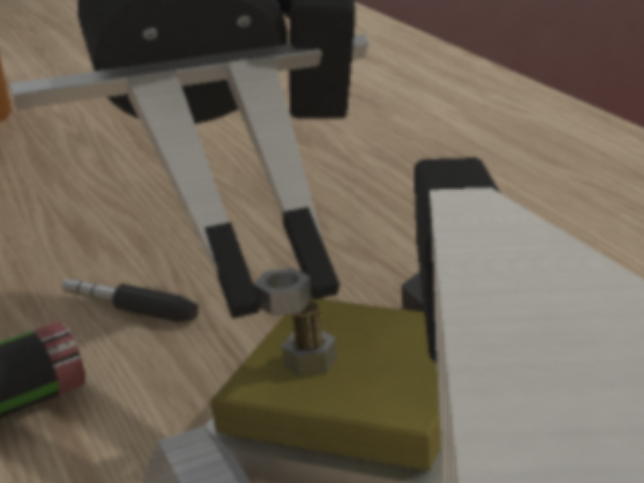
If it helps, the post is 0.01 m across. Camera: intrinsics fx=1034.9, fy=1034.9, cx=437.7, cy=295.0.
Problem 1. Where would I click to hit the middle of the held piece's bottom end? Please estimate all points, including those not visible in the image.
(284, 303)

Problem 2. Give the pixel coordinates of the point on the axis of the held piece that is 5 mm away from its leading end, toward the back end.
(282, 289)

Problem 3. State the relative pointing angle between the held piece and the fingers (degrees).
61

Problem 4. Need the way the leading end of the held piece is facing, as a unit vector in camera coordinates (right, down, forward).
[0.03, 0.87, 0.48]

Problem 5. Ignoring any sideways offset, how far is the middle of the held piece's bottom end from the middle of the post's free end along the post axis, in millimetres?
3.3 mm

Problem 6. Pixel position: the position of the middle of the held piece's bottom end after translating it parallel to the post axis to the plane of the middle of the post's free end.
(285, 311)

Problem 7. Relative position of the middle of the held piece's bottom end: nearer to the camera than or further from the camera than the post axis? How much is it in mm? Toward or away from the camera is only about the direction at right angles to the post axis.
1.8 mm nearer
